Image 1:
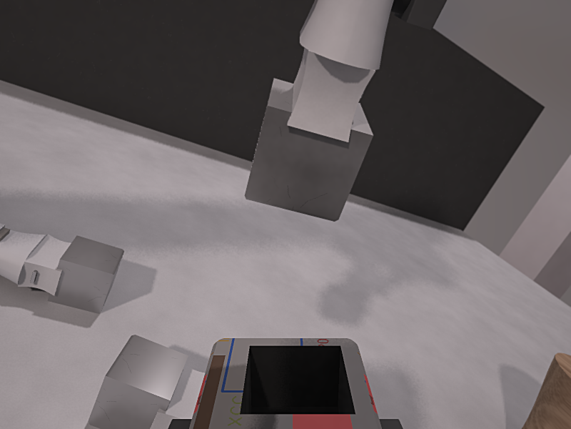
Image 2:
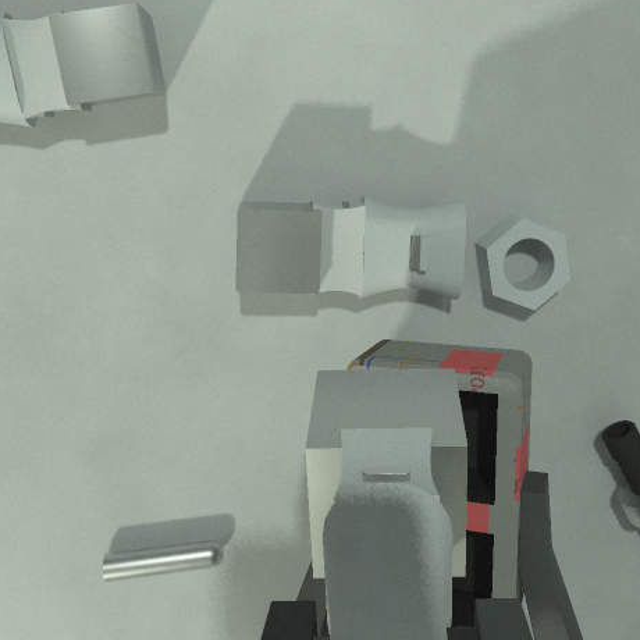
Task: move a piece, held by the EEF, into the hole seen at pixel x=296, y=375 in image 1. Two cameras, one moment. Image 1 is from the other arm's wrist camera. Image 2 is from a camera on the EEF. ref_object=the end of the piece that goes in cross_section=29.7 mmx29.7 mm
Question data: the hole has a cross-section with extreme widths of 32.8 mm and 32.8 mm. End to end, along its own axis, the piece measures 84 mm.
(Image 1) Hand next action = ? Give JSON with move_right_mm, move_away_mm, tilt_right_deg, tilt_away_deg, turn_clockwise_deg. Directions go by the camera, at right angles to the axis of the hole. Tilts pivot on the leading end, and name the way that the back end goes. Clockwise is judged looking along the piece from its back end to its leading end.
{"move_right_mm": 1.9, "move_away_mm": -22.6, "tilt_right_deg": -16, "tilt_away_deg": 16, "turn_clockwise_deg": 0}
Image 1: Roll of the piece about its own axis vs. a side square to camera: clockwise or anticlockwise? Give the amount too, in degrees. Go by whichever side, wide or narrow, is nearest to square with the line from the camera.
Anticlockwise, 7.3°
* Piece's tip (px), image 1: (291, 188)
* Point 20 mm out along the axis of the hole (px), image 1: (296, 320)
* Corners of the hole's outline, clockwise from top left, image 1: (249, 345), (340, 345), (355, 414), (239, 414)
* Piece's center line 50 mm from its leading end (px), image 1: (342, 33)
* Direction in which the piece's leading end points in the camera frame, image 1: [-0.27, 0.81, 0.52]
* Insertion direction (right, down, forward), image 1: [0.00, 0.96, 0.28]
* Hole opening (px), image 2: (440, 443)
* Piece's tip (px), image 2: (387, 424)
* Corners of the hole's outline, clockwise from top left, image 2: (388, 383), (498, 394), (494, 505), (385, 490)
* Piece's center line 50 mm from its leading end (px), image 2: (388, 597)
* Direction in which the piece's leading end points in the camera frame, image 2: [0.01, -0.33, 0.95]
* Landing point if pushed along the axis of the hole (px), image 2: (438, 367)
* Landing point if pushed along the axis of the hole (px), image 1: (291, 335)
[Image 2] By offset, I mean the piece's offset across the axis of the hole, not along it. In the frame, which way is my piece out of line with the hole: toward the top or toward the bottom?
top
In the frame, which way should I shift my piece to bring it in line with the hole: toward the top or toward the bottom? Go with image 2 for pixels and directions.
bottom
